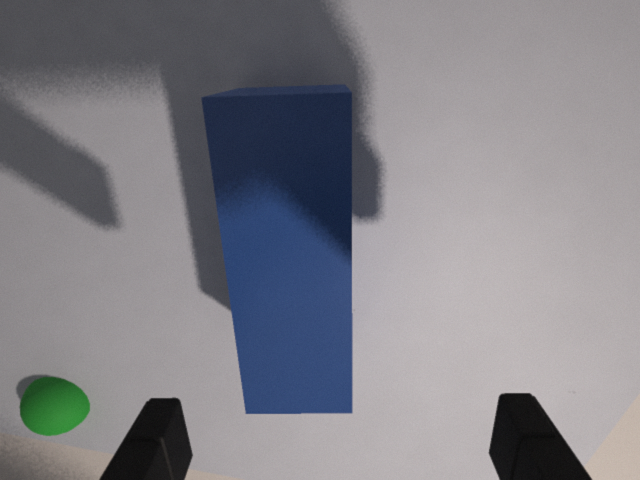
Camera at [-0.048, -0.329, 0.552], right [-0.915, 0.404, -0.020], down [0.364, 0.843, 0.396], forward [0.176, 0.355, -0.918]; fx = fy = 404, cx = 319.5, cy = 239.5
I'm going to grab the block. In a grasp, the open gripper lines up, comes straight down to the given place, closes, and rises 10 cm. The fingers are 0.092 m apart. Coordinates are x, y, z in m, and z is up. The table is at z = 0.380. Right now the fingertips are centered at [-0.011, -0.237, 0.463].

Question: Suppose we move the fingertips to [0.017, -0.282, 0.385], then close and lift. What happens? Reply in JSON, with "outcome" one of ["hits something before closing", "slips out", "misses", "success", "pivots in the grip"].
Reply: {"outcome": "hits something before closing"}

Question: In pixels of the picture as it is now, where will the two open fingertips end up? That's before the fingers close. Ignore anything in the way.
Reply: [139, 236] and [341, 231]
